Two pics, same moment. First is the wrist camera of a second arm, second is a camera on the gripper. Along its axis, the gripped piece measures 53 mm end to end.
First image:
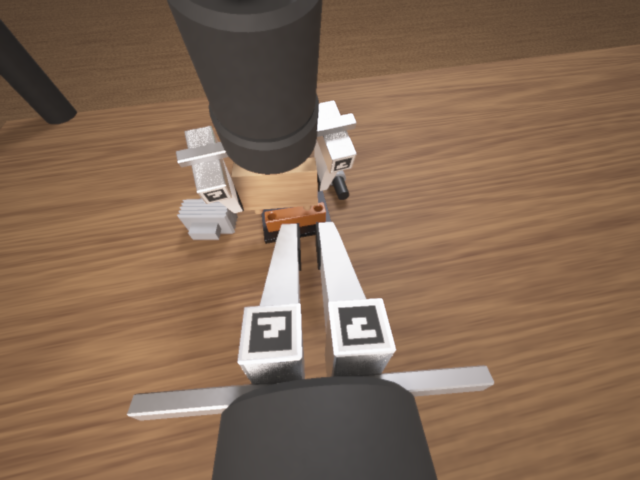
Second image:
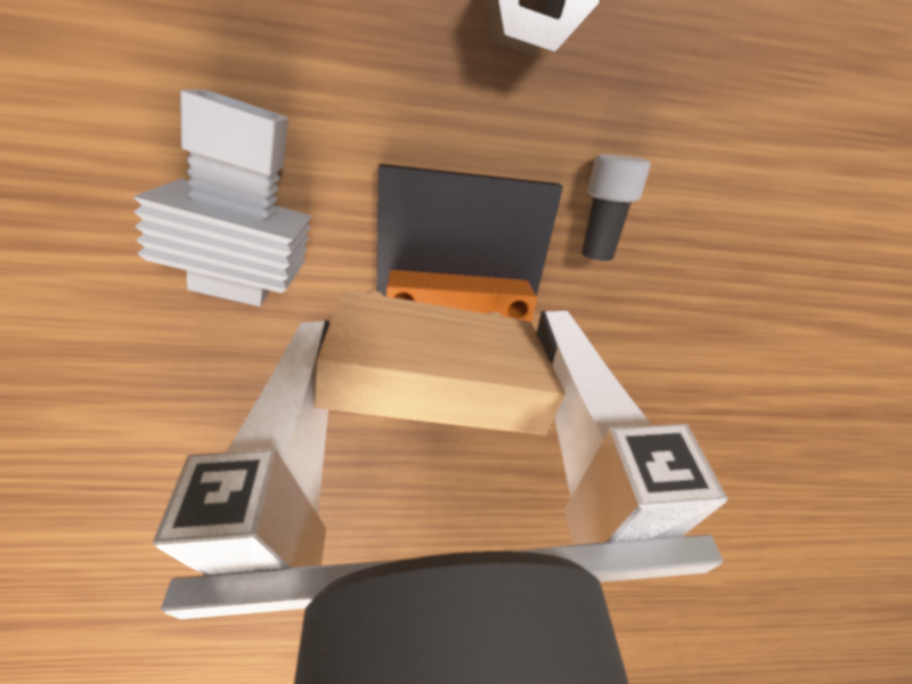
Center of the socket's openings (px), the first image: (295,211)
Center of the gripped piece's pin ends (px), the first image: (283,209)
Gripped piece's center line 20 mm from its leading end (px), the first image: (280,195)
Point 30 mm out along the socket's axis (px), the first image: (291,190)
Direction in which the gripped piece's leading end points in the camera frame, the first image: [0.01, 0.53, 0.85]
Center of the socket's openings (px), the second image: (462,306)
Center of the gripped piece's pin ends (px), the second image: (435,310)
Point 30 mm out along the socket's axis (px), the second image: (470,348)
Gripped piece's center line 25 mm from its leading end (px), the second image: (438,345)
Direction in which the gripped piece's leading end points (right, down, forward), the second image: [-0.08, -0.53, 0.84]
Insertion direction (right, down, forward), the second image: [-0.08, -0.53, 0.84]
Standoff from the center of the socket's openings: 5.7 mm
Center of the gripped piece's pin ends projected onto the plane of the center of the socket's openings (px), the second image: (434,303)
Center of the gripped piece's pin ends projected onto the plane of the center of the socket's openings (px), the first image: (283,213)

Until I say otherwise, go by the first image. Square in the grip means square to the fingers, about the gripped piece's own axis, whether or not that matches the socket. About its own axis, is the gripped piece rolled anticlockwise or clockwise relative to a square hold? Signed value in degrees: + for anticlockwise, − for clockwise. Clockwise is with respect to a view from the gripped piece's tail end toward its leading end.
-13.5

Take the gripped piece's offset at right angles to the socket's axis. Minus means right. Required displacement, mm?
-10.9 mm

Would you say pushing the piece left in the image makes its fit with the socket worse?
Yes

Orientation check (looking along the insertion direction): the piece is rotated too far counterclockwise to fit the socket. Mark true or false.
False
